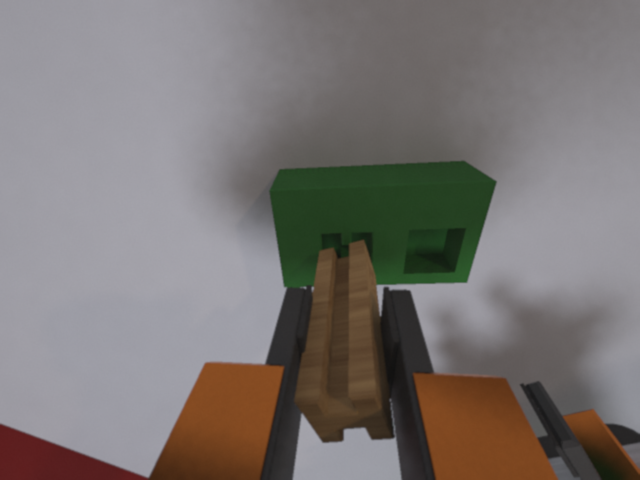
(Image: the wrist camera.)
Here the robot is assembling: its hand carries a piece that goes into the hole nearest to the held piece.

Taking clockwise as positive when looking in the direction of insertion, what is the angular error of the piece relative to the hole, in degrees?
-17°
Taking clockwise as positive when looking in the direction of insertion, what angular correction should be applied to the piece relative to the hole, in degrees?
17°
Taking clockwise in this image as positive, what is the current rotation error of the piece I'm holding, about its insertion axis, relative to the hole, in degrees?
-17°
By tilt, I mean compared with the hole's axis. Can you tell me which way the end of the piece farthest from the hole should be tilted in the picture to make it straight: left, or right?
Right
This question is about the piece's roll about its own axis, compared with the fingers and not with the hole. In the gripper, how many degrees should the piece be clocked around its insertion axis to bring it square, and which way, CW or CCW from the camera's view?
17° CW
